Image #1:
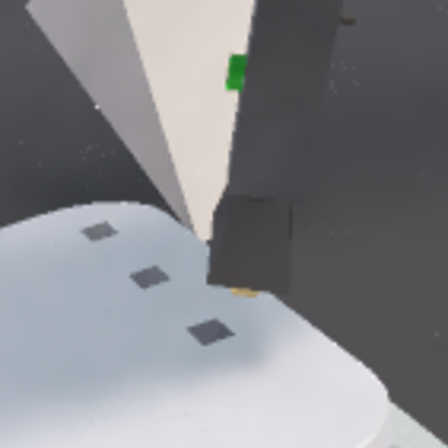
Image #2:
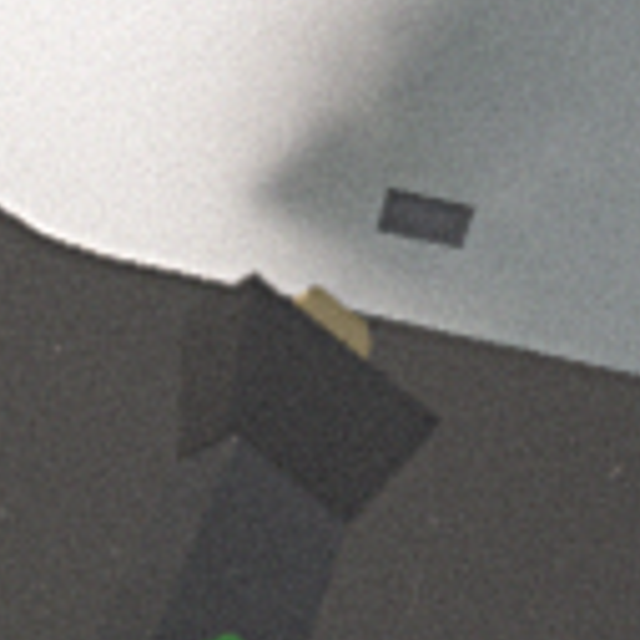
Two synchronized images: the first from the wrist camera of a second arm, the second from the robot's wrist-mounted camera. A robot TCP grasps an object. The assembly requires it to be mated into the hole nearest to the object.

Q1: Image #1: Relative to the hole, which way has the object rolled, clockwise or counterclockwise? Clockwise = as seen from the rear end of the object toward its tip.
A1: Clockwise
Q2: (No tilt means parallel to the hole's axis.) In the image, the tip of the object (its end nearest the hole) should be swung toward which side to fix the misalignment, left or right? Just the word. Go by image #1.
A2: right
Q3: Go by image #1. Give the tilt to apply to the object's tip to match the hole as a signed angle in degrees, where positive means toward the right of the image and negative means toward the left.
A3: +16°
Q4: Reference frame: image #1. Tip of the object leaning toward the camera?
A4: No
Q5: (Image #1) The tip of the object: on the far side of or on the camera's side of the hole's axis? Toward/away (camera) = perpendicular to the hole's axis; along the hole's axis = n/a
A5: Camera's side
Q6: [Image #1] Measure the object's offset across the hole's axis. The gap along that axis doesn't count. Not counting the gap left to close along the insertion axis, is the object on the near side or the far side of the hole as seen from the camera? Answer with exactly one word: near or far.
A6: near
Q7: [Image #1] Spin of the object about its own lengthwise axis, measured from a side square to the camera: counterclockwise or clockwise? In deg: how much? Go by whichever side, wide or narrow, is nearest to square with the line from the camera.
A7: Unclear from this view: probably between 15 deg clockwise and 18 deg counterclockwise. I'd look again from closer, or from another side.
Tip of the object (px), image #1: (244, 286)
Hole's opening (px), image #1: (210, 331)
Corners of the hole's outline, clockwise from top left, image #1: (185, 328), (216, 317), (235, 334), (203, 346)
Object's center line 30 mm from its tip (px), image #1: (284, 70)
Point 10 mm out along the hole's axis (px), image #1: (199, 265)
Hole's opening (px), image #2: (425, 218)
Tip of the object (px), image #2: (330, 307)
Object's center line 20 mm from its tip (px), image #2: (234, 551)
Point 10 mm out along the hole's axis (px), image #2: (429, 316)
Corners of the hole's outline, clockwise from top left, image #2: (387, 187), (476, 206), (462, 250), (375, 231)
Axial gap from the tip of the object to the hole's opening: 8 mm
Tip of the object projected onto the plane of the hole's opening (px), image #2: (333, 231)
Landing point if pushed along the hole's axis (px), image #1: (251, 340)
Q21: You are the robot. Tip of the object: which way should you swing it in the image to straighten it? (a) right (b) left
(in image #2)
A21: b
